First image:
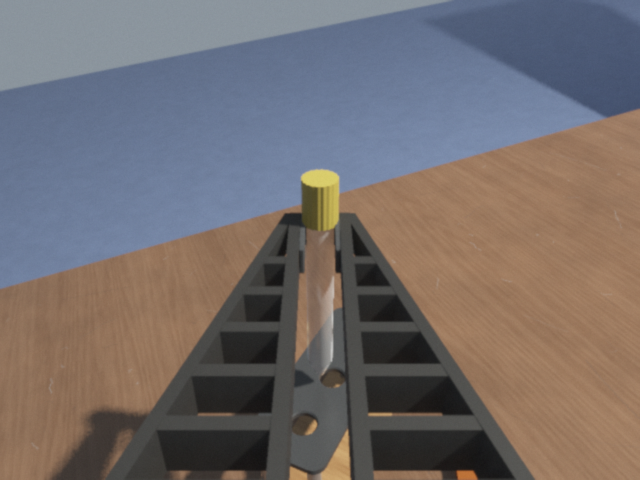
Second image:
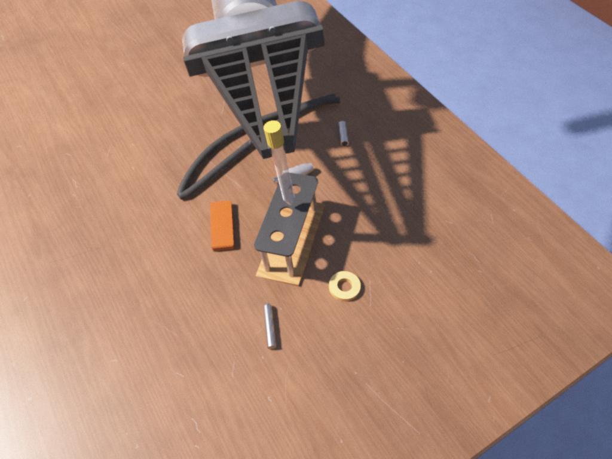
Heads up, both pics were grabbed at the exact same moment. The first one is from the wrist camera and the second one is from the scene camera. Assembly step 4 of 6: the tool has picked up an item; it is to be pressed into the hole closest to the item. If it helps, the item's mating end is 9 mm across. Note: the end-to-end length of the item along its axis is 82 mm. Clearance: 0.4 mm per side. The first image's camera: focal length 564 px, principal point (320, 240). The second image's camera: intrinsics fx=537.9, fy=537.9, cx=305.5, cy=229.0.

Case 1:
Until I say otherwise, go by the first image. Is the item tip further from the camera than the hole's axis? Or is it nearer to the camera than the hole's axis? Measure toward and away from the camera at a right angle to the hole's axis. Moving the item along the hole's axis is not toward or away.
Nearer
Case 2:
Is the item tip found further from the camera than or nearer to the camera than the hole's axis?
Nearer
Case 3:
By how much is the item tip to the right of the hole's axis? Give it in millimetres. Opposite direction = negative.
-4.5
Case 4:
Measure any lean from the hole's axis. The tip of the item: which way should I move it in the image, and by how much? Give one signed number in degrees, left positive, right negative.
-3°
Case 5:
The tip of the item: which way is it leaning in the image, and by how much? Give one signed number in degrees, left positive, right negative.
3°
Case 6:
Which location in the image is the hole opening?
(332, 377)
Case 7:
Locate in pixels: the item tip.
(320, 373)
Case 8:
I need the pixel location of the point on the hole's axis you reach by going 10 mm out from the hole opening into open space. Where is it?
(331, 358)
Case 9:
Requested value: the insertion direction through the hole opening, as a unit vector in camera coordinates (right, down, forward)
[0.05, 0.83, 0.55]
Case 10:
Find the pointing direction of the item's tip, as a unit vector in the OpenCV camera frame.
[0.00, 0.83, 0.55]
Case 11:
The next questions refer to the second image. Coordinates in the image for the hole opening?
(286, 211)
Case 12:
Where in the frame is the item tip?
(290, 204)
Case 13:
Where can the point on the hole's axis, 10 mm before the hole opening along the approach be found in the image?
(284, 203)
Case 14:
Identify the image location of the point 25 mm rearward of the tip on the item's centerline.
(285, 183)
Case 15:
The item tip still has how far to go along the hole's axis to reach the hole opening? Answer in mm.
4.7 mm
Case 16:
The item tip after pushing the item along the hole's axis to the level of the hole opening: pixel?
(291, 207)
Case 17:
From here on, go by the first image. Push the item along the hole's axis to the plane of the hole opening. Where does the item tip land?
(320, 382)
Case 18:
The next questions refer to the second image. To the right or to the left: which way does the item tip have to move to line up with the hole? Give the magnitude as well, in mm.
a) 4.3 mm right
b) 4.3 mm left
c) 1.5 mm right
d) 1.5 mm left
b
